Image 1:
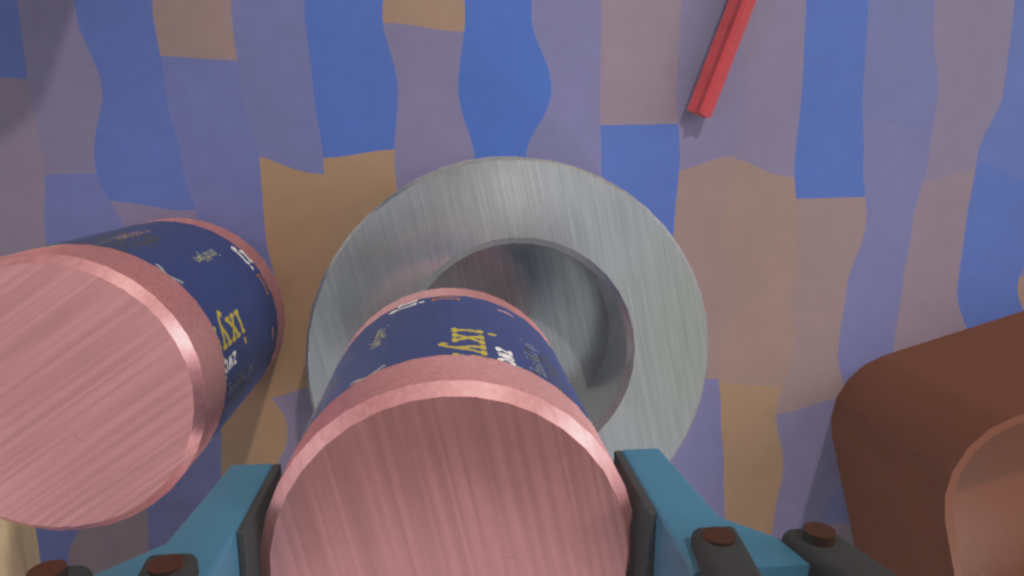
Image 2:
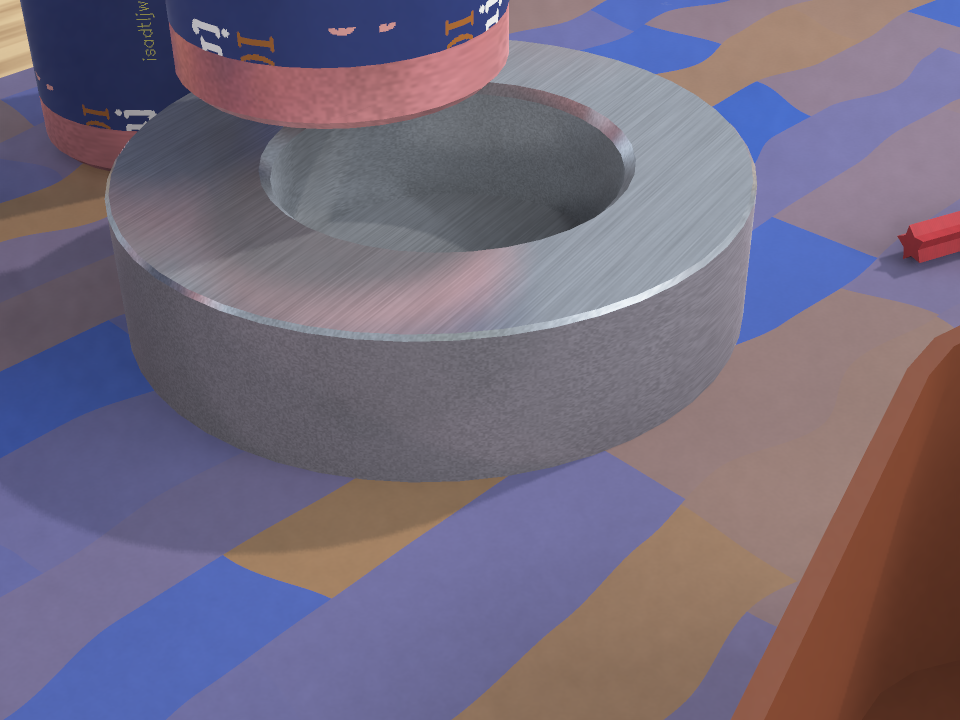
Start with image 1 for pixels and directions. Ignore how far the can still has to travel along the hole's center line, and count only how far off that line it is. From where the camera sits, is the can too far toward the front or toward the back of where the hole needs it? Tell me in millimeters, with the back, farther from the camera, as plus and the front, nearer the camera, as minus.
+3.5 mm

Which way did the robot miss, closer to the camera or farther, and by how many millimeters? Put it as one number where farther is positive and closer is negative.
+3.5 mm

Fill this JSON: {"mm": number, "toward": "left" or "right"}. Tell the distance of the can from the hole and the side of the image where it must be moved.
{"mm": 21.7, "toward": "right"}
